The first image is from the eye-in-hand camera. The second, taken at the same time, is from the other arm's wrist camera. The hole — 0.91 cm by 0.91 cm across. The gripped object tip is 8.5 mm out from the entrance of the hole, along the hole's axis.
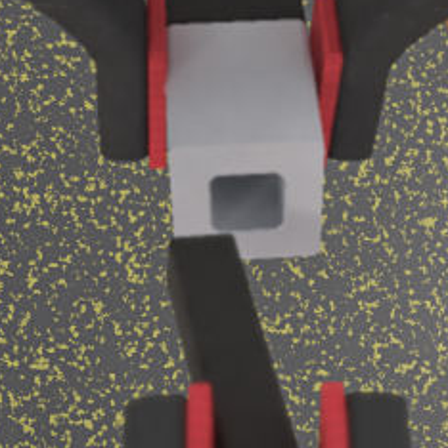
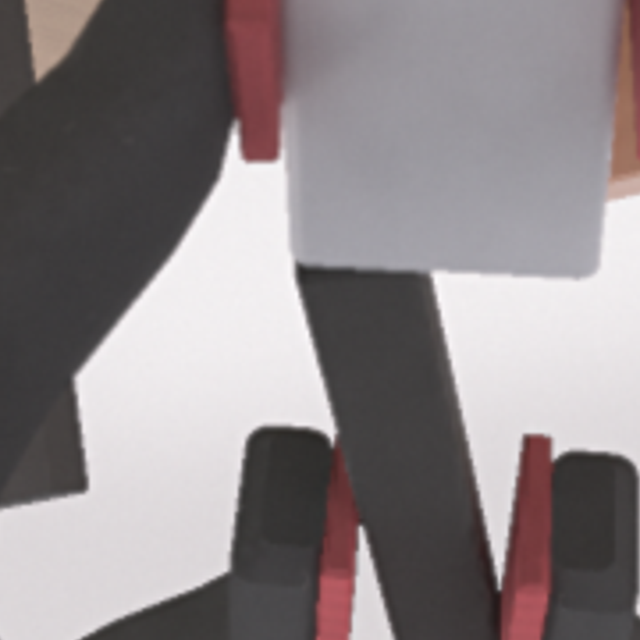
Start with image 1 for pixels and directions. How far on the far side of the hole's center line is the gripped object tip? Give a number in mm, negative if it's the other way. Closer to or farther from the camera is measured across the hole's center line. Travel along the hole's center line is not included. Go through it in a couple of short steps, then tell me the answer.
Image 1: leading end at (199, 258), hole at (247, 203)
Image 2: leading end at (353, 226), hole at (451, 153)
Let g be the gap along the axis, d the offset away from image 1's camera, and s the offset to the right in image 1
s ≈ -6.3 mm
In image 1 it looks 5.9 mm out along the axis: 0.66 g + 0.75 d + 0.02 s = 5.9
In image 2 it looks 4.8 mm out along the axis: 0.66 g - 0.75 d + 0.05 s = 4.8
Solving: g = 8.4 mm, d = 0.6 mm
=> 0.6

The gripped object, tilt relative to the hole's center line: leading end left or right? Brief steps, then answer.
Leading end at (199, 258)
20 mm back along its center line: (232, 378)
If it were straight, that would be at (206, 381)
The difference has a component of 26.7 px right
At about 8.97 px/mm, that's 26.7 / 8.97 = 3.0 mm
Its back end leans asin(3.0 / 20) = 9° that way, so its leading end points left
=> Left

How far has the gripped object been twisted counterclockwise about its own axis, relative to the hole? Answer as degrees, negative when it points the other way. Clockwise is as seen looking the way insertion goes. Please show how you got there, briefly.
Across its leading end, its midline runs from (170, 260) to (228, 255)
Matched to the hole, that would run from (170, 262) to (228, 253)
So it's rolled about 6° clockwise
=> -6
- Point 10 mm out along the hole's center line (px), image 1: (252, 259)
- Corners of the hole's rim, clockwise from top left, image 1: (209, 176), (284, 173), (283, 229), (212, 233)
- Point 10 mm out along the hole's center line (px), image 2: (449, 255)
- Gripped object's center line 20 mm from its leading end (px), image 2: (398, 410)
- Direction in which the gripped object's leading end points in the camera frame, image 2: [-0.14, -0.72, -0.68]
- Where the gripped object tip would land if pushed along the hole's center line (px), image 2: (351, 138)
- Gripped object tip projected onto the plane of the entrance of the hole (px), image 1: (197, 210)

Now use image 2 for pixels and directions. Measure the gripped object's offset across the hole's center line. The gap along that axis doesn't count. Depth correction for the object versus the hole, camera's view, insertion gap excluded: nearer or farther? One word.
nearer
